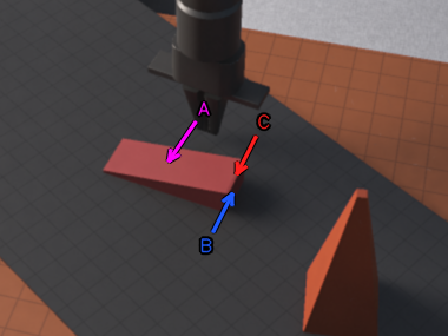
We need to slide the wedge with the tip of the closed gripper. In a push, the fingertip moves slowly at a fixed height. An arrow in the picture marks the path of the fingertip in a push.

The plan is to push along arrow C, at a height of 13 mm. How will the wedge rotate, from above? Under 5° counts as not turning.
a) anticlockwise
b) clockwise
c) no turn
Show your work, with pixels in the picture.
The push goes from (255, 136) to (237, 173).
In the picture, it goes mostly down.
The center of mass is at (189, 174).
The push's line passes right of the center of mass.
Pushing down, right of the center of mass, turns it clockwise.
Answer: b
